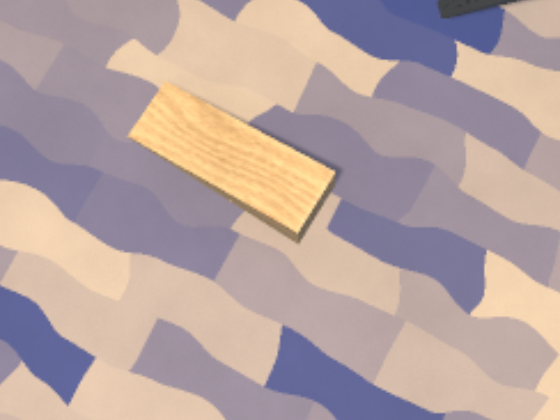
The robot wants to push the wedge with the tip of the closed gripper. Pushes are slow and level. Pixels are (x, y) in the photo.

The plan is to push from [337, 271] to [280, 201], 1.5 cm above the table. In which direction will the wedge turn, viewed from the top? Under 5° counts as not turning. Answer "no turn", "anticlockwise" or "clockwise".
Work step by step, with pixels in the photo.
In the photo, it goes mostly up.
The center of mass is at [253, 171].
The push's line passes through the center of mass.
Pushing up, through the center of mass, slides it with almost no turn.
Answer: no turn
